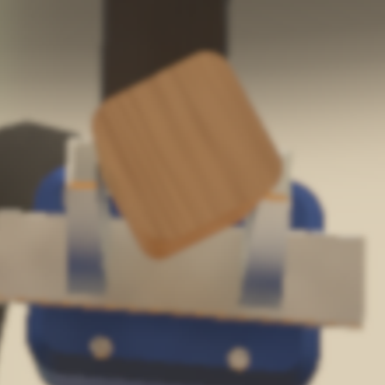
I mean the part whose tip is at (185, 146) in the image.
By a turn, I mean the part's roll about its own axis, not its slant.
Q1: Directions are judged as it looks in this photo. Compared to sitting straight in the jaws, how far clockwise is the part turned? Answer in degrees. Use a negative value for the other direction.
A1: -31
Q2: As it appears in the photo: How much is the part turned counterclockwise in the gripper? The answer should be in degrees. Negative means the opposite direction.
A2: 31
